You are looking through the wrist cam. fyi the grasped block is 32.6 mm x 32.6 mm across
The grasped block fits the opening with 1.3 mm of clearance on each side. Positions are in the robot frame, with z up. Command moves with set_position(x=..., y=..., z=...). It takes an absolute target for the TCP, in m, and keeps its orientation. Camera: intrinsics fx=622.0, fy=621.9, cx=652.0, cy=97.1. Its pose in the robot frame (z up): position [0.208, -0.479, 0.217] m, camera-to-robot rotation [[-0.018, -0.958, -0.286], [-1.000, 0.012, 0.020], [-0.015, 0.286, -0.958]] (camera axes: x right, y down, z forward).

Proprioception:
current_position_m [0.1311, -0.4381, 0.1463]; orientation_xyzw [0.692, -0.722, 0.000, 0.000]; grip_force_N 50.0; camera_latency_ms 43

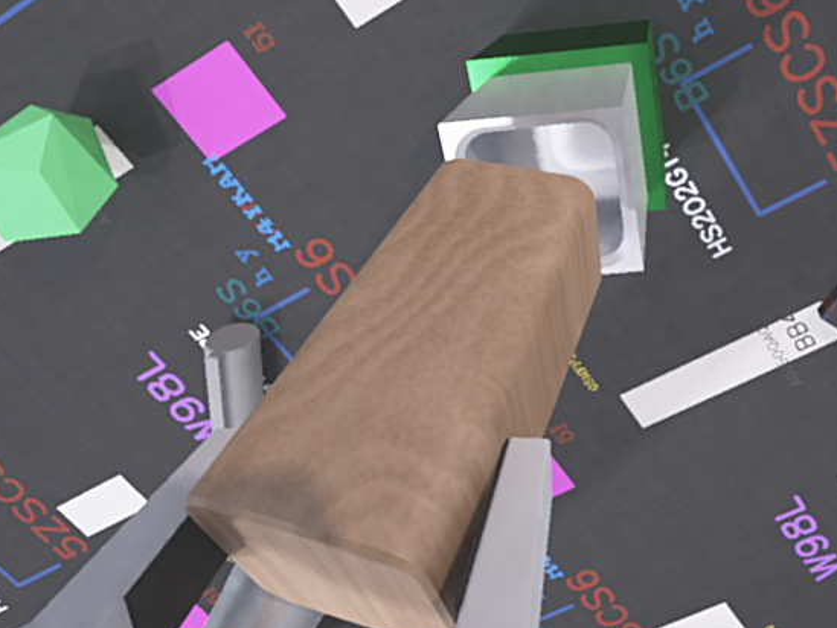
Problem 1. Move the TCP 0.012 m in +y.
set_position(x=0.1311, y=-0.4261, z=0.1463)

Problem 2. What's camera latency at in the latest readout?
43 ms
